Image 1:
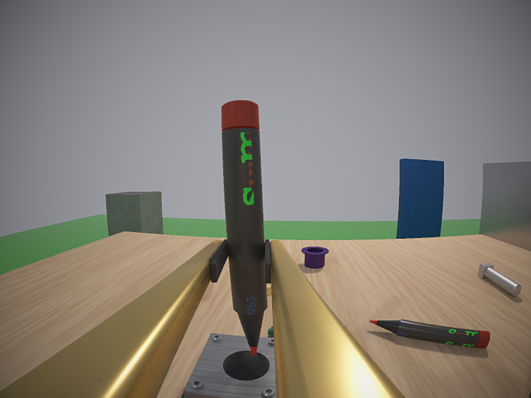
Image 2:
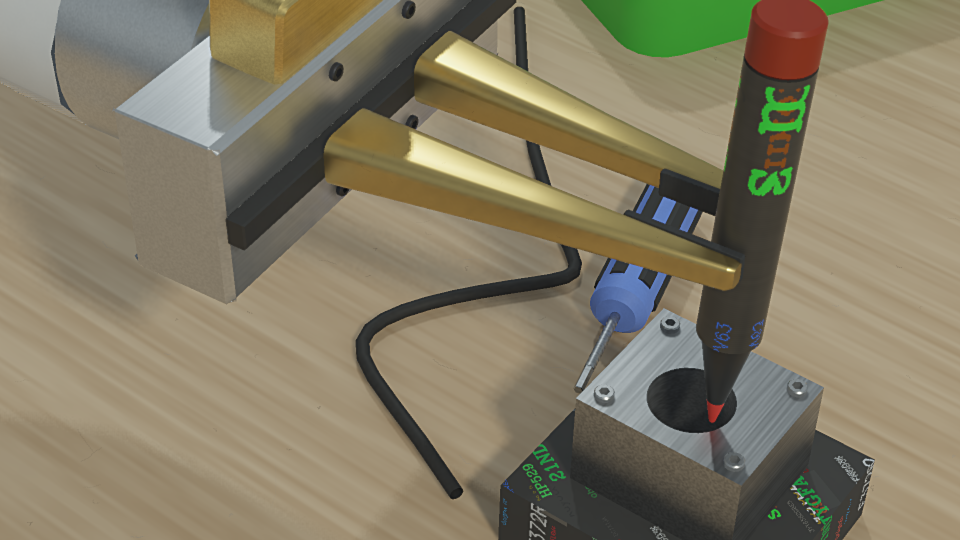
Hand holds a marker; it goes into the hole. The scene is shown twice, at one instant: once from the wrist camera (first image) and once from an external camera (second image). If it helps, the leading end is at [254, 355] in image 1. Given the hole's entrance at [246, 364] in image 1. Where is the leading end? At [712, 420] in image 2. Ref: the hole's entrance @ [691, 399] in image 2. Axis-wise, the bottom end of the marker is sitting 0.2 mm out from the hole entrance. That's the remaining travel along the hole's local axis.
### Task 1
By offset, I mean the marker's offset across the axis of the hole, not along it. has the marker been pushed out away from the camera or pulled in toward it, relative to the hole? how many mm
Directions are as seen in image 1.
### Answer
pushed out away from the camera, 7.9 mm
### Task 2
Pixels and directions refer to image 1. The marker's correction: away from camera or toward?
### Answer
Toward the camera.
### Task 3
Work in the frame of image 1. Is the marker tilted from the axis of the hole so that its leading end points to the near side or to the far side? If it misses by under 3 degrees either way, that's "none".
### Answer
none
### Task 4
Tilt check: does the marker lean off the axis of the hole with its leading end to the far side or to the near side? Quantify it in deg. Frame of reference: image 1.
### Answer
Near side, 1 degree
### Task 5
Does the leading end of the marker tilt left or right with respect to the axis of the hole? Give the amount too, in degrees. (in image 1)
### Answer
Right, 2 degrees
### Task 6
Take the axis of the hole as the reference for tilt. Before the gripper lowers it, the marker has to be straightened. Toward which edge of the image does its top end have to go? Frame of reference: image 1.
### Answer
Right
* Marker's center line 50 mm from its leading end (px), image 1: [248, 275]
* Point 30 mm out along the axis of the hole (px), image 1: [244, 320]
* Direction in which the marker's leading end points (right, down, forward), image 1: [0.04, 1.00, 0.07]
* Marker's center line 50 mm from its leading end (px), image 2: [738, 280]
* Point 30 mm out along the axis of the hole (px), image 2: [702, 320]
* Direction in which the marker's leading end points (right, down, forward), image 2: [-0.06, 0.76, 0.65]
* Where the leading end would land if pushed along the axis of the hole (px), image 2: [711, 420]
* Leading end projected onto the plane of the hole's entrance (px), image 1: [254, 355]
